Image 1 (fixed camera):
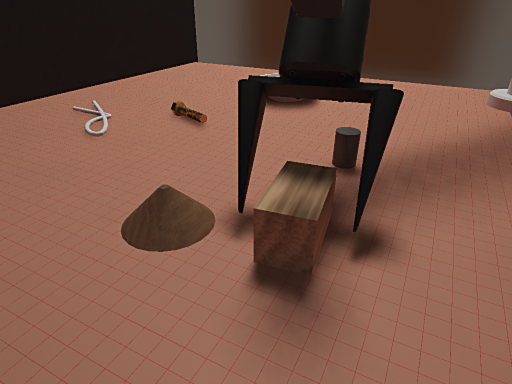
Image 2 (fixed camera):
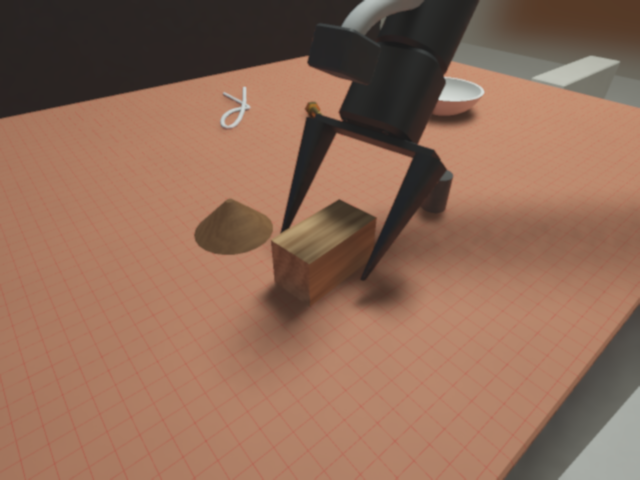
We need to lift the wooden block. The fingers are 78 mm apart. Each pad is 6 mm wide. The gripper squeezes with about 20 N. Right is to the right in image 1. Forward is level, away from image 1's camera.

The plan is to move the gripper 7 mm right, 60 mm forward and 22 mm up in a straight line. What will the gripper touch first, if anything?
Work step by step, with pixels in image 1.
Path of the gripper's tip: (295, 221) to (297, 158)
Height above the table: 17 mm to 39 mm
Nothing is in the way.
Answer: Nothing
